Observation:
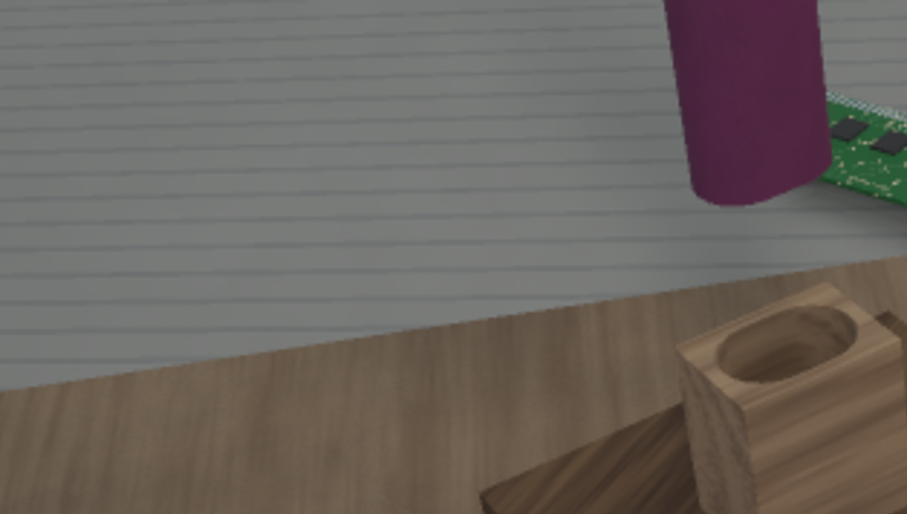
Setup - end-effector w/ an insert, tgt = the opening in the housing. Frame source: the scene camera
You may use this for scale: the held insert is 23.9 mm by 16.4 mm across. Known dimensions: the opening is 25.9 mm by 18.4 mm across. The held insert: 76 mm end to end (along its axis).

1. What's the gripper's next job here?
It's lined up and straight, so guide it straight in.

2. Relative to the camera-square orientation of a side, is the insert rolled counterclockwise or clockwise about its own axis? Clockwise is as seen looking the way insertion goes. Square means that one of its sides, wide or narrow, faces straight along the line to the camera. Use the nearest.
counterclockwise

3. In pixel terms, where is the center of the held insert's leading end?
(762, 171)

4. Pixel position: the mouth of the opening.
(786, 343)

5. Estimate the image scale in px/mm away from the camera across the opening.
3.3

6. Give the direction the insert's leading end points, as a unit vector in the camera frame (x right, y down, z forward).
[0.10, 0.72, 0.69]

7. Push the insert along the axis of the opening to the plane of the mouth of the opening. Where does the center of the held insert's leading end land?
(784, 345)
